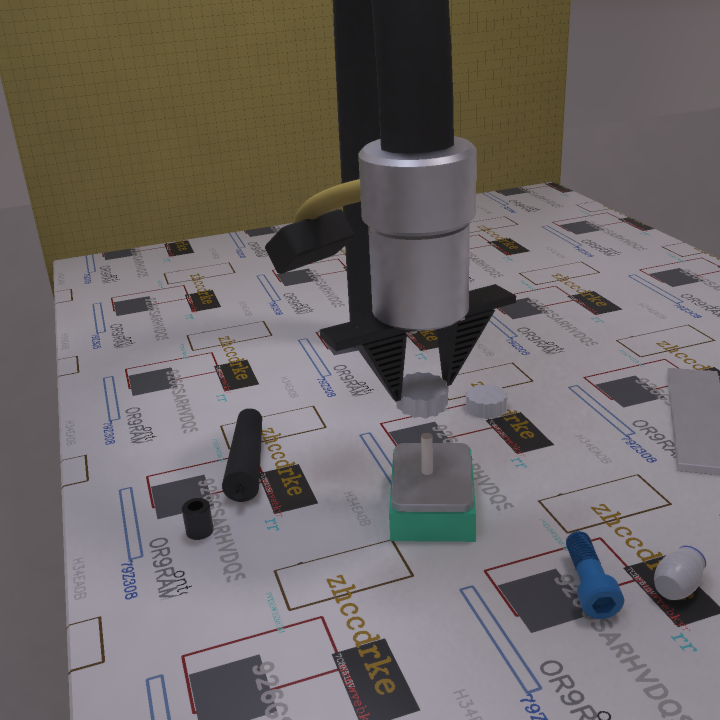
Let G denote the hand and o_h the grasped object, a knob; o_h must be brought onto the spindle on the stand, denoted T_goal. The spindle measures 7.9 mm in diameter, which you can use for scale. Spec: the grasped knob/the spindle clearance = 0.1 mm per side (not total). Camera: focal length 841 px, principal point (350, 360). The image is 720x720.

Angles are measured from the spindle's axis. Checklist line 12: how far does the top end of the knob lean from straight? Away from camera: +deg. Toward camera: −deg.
-3.9°

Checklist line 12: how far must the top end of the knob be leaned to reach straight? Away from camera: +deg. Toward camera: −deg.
3.9°

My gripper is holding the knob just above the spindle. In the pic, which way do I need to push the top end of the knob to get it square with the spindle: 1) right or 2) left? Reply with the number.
2

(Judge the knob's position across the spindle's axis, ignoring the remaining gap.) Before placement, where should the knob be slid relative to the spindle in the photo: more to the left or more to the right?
It should be slid more to the right.

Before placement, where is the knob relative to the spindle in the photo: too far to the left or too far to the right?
It's too far to the left.

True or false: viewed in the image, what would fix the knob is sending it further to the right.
True
